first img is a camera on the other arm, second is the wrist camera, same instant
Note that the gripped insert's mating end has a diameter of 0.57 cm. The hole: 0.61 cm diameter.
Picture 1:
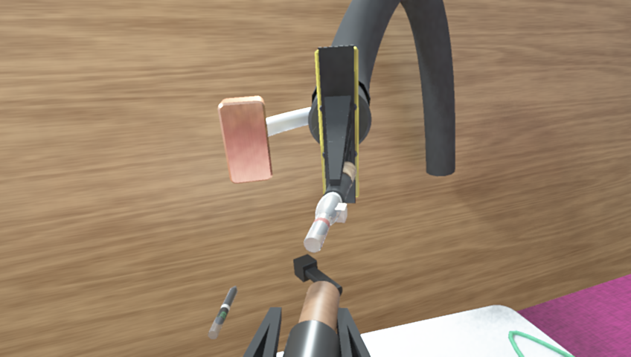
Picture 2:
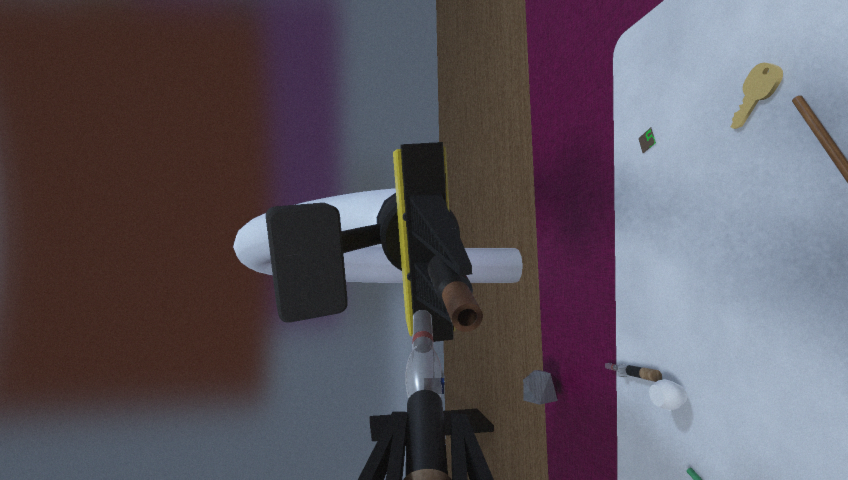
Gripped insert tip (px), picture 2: (422, 317)
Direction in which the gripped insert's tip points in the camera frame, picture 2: [-0.02, -0.43, 0.90]
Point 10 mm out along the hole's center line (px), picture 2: (475, 334)
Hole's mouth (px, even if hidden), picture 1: (323, 295)
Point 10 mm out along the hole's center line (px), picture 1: (327, 276)
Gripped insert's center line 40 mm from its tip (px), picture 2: (425, 431)
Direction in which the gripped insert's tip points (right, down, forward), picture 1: [-0.26, 0.37, -0.89]
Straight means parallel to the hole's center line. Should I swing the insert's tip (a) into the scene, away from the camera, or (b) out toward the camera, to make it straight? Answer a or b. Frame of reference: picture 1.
b
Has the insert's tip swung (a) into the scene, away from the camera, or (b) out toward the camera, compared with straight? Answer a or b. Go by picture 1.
a
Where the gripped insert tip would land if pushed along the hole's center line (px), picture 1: (310, 251)
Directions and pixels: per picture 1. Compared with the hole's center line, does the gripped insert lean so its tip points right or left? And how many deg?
Left, 5°
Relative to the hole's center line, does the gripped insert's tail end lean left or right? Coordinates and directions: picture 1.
Right
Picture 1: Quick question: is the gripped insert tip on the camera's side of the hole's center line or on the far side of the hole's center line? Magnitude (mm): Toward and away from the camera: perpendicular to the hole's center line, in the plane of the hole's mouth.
Camera's side, 13.6 mm
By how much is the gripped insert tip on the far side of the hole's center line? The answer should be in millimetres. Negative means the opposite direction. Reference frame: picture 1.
-13.6
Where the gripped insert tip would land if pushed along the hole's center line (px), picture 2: (420, 311)
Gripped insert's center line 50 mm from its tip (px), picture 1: (341, 183)
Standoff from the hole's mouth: 3.8 mm
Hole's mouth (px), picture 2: (467, 317)
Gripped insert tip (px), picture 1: (312, 245)
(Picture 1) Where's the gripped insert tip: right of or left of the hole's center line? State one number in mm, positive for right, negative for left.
-7.2
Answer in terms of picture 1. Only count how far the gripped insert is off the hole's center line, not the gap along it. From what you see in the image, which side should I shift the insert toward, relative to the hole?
The right
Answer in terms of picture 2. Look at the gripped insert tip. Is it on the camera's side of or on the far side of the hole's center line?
Camera's side
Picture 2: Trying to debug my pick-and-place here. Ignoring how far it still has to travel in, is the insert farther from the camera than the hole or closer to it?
Closer
